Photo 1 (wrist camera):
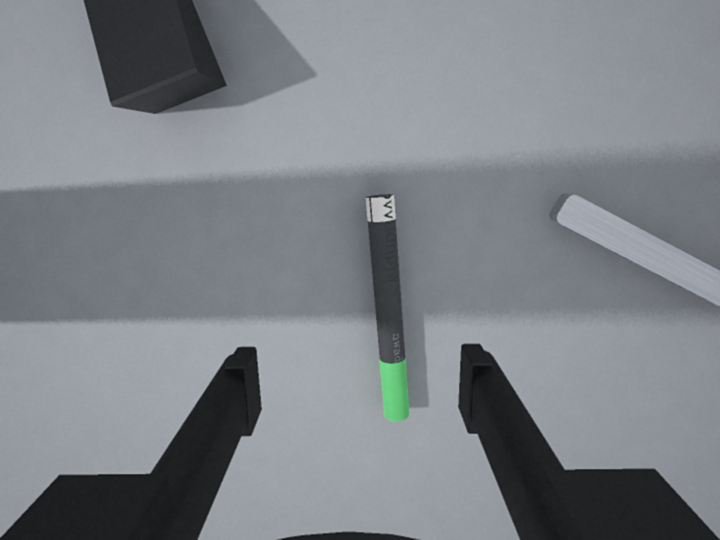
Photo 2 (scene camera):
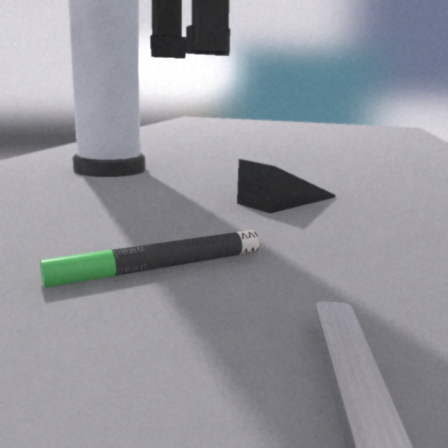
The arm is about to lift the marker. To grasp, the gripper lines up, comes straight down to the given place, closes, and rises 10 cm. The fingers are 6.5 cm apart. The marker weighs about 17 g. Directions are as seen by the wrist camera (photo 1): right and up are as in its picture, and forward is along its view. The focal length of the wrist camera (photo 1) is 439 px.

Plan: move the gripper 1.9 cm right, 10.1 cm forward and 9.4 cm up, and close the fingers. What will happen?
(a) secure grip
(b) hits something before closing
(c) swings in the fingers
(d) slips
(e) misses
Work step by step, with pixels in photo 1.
Open fingertips: [336, 164] and [453, 162]
Their height above the table: 0.6 cm
Way in: clear.
Between the pads: nothing. They close 0.7 cm to the side of it.
Answer: e

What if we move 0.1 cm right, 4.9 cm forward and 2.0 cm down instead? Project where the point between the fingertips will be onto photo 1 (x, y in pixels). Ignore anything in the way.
[361, 397]

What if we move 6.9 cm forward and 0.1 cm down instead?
[359, 344]

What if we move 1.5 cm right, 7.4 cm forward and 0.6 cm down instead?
[390, 354]

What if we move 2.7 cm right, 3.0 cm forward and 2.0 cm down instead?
[426, 409]

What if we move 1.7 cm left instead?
[308, 377]

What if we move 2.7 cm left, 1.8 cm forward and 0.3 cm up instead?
[285, 359]

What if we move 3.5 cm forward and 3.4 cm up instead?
[359, 272]

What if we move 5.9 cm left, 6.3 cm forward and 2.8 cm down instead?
[234, 404]
